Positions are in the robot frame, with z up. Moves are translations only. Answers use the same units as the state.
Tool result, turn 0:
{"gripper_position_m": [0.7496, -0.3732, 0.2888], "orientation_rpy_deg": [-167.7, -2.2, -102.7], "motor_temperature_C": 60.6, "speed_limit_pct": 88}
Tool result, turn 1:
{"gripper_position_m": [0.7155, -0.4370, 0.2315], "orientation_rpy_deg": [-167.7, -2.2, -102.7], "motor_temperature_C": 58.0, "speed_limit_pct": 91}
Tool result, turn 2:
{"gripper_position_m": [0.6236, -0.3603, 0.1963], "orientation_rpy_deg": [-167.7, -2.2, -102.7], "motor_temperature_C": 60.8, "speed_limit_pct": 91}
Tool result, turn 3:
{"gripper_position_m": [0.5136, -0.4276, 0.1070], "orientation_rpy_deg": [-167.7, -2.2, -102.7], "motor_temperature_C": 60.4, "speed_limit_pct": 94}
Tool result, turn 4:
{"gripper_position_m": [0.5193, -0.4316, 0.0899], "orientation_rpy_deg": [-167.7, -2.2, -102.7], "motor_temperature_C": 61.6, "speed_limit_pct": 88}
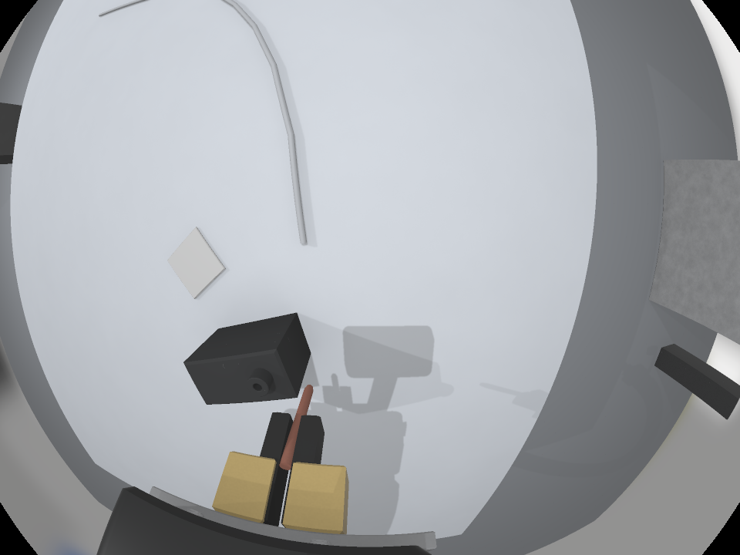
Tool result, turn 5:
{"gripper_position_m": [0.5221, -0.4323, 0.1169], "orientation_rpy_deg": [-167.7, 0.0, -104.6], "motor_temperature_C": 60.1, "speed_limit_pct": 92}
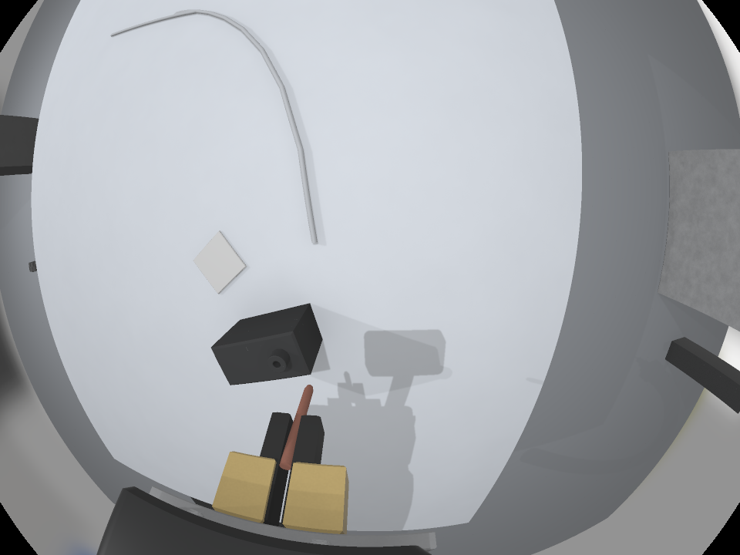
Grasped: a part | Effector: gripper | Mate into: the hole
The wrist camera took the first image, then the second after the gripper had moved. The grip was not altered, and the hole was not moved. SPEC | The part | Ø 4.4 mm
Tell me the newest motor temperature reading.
60.1 C
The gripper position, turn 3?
[0.5136, -0.4276, 0.1070]
